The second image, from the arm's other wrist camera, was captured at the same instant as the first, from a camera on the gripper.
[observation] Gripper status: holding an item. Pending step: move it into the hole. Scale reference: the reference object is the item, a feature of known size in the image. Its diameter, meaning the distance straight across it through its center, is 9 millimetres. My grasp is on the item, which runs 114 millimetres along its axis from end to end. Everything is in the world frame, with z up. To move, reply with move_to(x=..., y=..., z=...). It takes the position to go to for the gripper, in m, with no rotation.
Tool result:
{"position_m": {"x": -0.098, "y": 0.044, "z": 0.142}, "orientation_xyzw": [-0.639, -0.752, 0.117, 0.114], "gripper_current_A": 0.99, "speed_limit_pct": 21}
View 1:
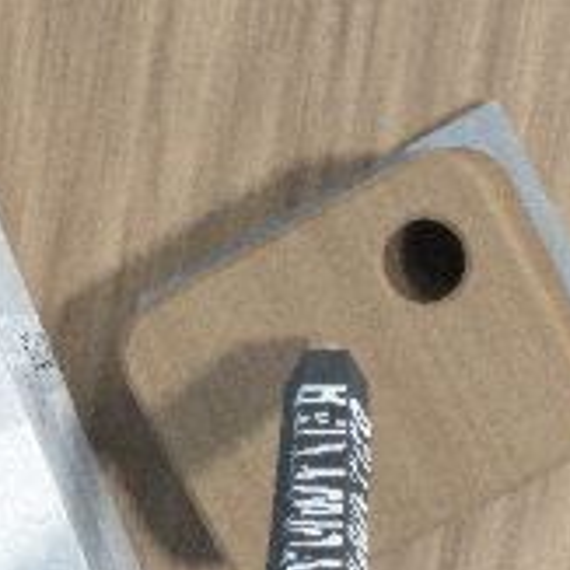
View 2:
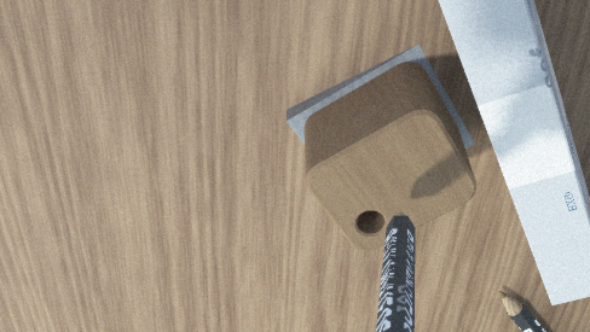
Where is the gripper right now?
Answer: {"x": -0.098, "y": 0.044, "z": 0.142}
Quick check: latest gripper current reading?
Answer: 0.99 A
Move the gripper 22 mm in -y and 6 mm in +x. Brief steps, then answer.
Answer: Now at {"x": -0.098, "y": 0.044, "z": 0.142}
Move by {"x": 0.006, "y": -0.022, "z": 0.000}
x: -0.098 + 0.006 = -0.092
y: 0.044 - 0.022 = 0.022
z: 0.142 + 0.000 = 0.142
Answer: move_to(x=-0.092, y=0.022, z=0.142)
